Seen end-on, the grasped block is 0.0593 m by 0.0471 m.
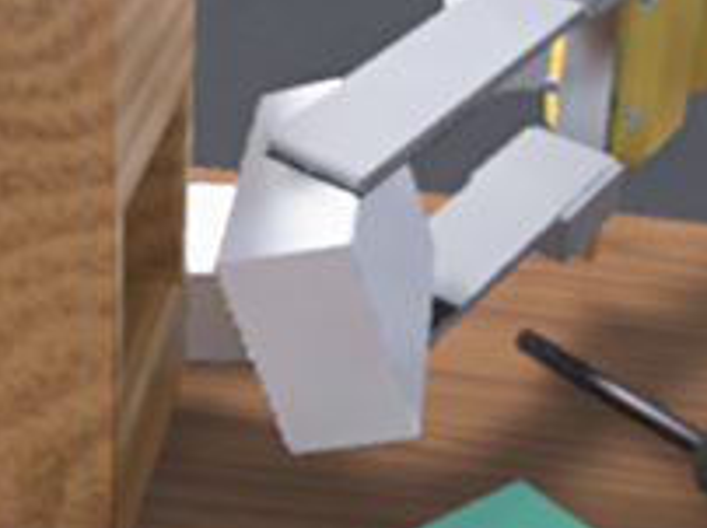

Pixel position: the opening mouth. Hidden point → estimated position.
[156, 253]
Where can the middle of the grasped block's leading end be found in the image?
[272, 266]
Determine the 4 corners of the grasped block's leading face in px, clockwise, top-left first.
[259, 102], [321, 266], [287, 447], [211, 266]
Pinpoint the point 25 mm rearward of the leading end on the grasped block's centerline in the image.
[388, 246]
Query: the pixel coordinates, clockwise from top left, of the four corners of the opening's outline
[185, 93], [182, 284], [123, 435], [124, 215]
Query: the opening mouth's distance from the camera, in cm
33.3 cm
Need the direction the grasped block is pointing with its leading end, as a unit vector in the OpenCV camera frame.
[-0.93, 0.22, 0.30]
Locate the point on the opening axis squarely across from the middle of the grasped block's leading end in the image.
[272, 266]
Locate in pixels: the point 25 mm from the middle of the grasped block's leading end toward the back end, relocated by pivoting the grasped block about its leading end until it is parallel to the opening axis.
[393, 279]
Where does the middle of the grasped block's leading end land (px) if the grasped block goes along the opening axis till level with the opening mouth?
[156, 254]
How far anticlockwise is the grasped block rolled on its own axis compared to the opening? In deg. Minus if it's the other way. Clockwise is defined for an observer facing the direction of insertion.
9
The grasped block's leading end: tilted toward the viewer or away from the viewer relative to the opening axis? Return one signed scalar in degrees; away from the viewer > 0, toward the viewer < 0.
13
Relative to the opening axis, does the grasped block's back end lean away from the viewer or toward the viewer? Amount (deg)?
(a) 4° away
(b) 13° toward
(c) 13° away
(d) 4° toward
b
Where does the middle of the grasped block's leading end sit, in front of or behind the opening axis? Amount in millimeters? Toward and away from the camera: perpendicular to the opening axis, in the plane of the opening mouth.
Can't tell exactly from this view: somewhere between 13.0 mm in front and 5.0 mm behind. A closer look or another angle would help.
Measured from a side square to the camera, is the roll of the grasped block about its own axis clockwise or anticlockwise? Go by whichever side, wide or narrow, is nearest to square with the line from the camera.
Anticlockwise
